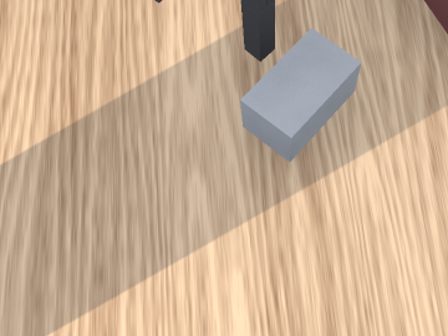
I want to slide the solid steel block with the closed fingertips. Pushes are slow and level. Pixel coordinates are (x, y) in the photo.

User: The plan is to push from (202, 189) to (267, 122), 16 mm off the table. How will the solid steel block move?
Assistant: It slides along with almost no turn.
